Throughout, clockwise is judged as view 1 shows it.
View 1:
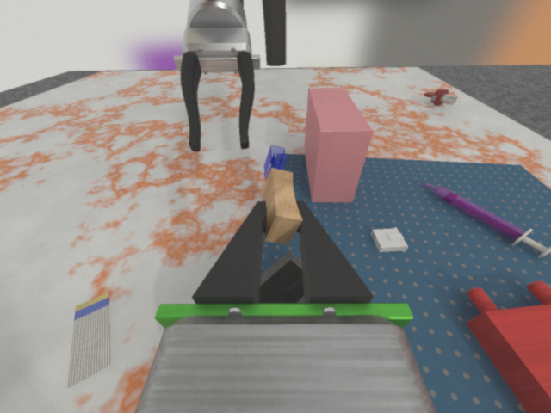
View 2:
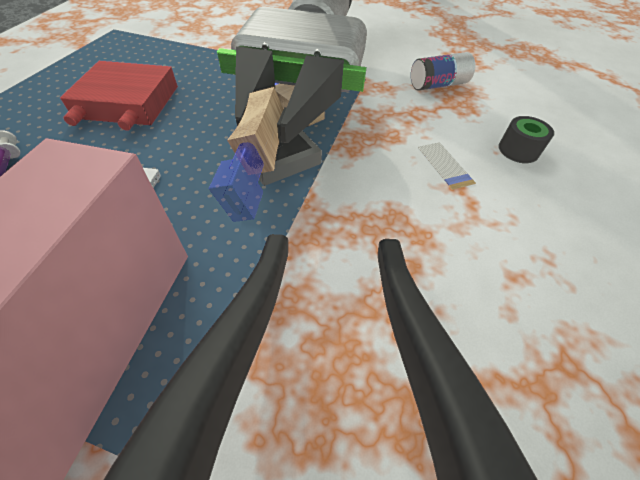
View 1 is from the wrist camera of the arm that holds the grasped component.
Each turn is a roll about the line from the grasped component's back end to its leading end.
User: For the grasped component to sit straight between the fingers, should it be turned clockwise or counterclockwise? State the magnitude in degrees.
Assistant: Counterclockwise, 19°
